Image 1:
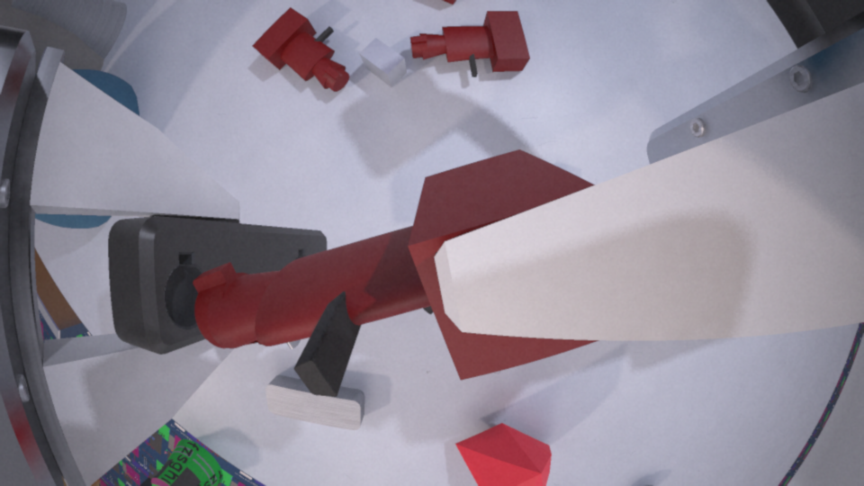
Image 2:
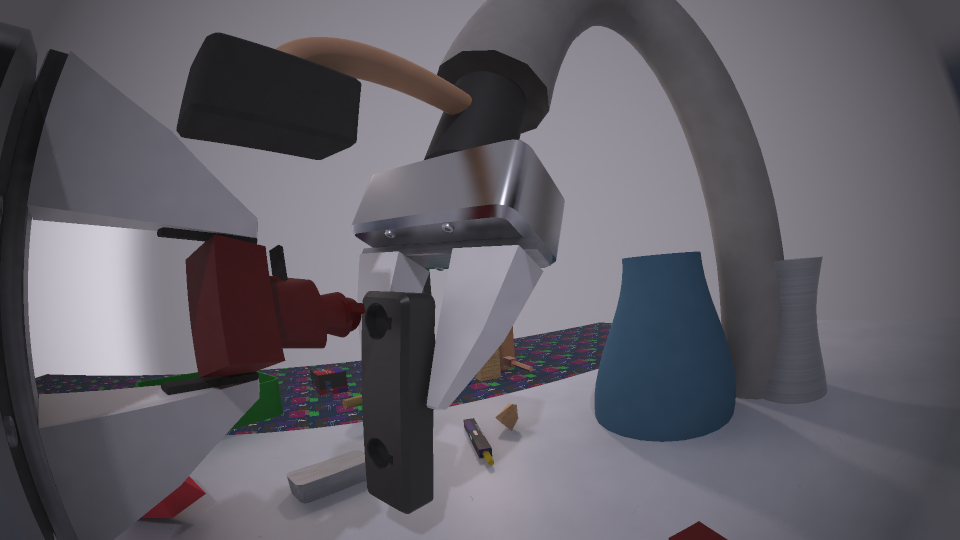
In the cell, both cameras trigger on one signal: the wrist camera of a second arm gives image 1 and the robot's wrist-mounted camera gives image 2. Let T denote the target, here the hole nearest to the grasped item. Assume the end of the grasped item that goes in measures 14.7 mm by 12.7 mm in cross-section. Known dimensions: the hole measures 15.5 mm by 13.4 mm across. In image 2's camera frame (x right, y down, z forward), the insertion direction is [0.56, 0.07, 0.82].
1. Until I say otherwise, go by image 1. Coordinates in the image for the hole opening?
(188, 295)

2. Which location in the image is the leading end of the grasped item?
(218, 315)

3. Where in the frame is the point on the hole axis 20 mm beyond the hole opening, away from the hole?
(260, 304)

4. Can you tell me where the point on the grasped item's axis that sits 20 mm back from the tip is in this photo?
(299, 293)

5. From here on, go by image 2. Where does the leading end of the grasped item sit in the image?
(348, 314)

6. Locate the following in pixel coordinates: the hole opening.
(375, 321)

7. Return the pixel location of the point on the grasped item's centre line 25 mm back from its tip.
(300, 312)

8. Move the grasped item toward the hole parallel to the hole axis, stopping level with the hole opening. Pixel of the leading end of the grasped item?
(372, 314)

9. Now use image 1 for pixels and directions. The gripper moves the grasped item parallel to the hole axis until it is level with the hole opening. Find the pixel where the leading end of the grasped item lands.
(181, 309)

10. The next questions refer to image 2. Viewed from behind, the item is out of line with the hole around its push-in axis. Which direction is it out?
Counterclockwise

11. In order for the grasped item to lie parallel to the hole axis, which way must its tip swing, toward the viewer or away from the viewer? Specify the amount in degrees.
16° toward

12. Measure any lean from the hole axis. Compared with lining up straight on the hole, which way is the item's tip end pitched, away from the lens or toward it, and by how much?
Away from the lens, 16°

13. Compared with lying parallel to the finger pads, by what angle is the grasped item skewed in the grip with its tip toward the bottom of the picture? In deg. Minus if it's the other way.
5

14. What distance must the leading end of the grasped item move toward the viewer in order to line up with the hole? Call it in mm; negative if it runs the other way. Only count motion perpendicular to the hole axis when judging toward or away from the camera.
2

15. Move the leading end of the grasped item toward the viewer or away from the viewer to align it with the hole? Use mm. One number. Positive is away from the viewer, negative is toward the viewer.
-2

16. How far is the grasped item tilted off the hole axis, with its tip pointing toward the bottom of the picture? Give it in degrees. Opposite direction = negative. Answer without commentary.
2

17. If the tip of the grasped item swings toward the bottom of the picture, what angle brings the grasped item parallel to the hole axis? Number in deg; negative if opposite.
-2

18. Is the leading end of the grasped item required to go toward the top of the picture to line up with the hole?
No
